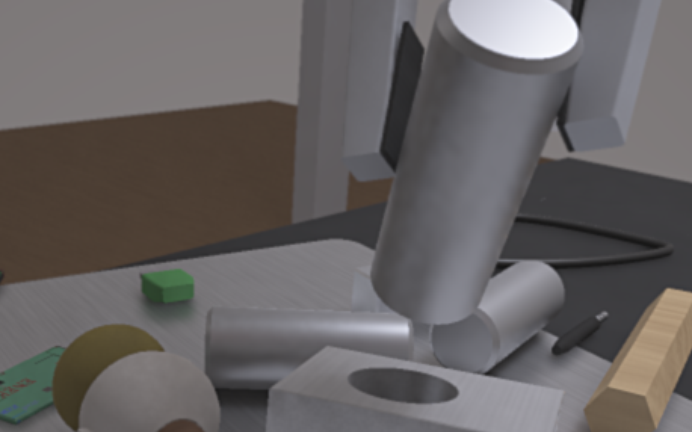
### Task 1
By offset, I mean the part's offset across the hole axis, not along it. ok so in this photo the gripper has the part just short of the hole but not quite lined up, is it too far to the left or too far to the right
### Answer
too far to the right
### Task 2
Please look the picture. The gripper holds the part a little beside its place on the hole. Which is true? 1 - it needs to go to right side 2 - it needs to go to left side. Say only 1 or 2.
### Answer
2
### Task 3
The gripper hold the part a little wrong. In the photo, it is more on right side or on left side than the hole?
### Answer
Right side
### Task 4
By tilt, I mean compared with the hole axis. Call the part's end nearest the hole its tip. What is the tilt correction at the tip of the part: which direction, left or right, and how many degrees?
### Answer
Right, 7°
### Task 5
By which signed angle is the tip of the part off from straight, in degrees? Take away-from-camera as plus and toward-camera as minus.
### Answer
+33°
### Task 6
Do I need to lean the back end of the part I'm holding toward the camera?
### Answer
No.
